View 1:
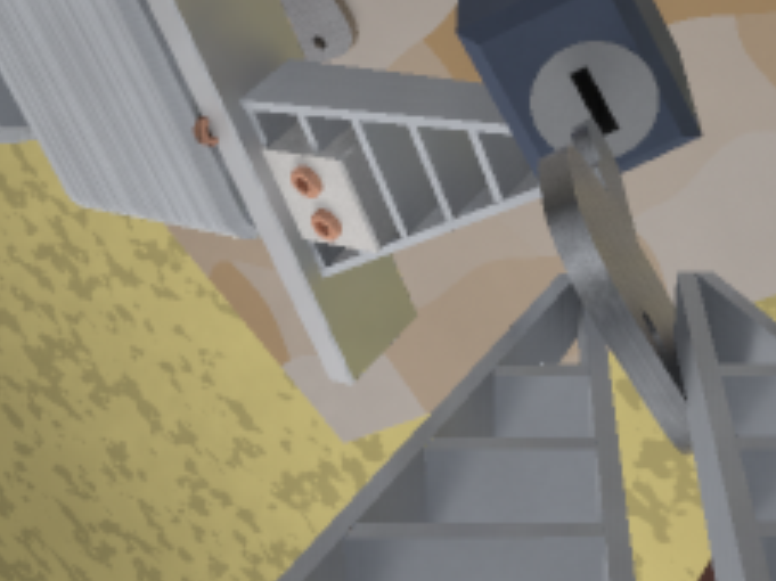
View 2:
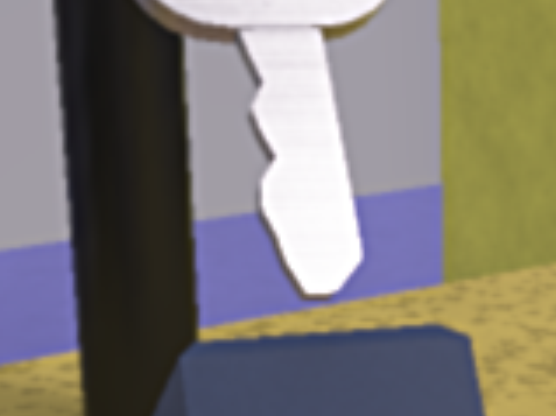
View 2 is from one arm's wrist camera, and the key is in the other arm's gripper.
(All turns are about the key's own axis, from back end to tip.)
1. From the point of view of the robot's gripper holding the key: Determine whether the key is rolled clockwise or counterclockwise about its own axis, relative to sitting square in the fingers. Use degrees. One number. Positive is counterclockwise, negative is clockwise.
+30
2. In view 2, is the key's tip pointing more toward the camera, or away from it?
toward
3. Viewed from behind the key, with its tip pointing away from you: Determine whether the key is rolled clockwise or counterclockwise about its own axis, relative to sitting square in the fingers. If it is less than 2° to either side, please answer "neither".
counterclockwise
